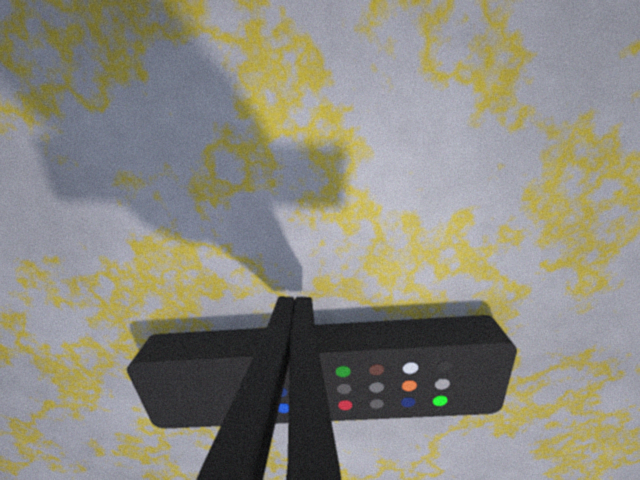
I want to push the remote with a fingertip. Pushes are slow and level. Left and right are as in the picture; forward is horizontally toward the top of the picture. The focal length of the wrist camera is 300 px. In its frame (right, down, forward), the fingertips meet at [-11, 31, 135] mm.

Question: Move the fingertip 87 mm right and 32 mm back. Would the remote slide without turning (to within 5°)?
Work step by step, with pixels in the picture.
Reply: The push goes from [295, 310] to [473, 363].
In the picture, it goes mostly right.
The center of mass is at [320, 373]. Projected to the push's height, it's at [320, 382].
The push's line passes above the center of mass.
Pushing right, above the center of mass, turns it clockwise.
Answer: No
